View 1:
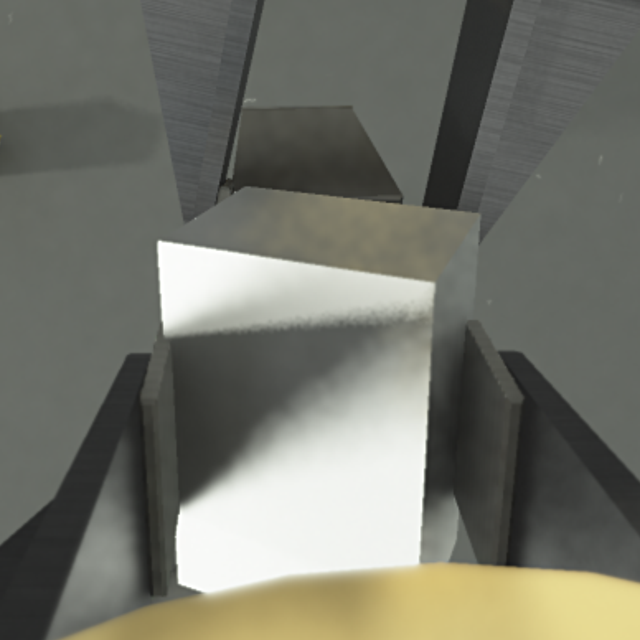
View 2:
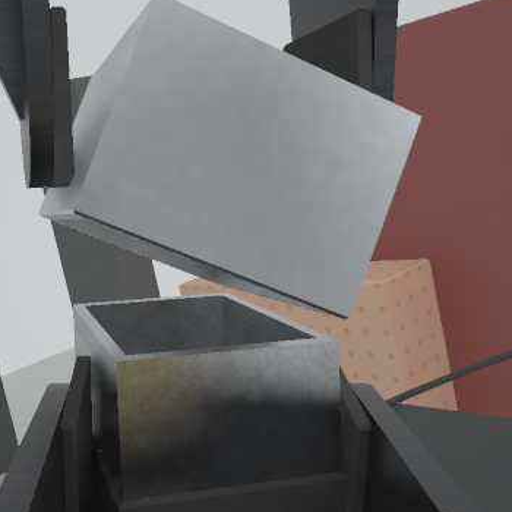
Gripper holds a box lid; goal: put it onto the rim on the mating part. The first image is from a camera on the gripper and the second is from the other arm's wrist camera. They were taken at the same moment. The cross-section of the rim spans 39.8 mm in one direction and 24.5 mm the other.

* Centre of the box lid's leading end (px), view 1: (353,364)
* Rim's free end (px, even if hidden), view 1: (321,367)
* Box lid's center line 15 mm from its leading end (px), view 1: (311,423)
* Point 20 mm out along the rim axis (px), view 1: (332,444)
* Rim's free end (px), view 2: (183,319)
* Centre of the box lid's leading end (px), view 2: (162,257)
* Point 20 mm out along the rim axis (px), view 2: (177,165)
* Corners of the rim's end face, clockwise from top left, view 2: (72,304), (226,292), (338,340), (115,361)
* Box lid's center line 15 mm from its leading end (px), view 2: (205,143)
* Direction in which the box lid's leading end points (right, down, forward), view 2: [-0.35, 0.93, -0.05]
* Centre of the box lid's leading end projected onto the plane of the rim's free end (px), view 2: (165,328)
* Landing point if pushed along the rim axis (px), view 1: (347,335)
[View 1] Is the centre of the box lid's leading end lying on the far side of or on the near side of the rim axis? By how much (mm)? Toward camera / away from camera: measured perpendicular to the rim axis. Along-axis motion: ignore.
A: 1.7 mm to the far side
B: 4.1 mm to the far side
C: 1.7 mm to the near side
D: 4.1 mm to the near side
D
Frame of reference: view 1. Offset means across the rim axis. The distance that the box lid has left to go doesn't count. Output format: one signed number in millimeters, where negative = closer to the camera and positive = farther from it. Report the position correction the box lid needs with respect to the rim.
4.1
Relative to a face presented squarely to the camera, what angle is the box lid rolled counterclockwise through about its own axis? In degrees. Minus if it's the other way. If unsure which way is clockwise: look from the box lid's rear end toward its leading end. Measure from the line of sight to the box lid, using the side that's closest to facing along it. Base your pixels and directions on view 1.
30
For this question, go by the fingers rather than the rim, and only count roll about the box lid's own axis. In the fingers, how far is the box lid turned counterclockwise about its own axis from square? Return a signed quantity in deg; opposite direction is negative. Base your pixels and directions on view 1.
1
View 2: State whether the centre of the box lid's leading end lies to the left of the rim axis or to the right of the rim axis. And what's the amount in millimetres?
Left, 2.3 mm
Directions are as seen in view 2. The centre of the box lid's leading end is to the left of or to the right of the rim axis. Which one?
Left
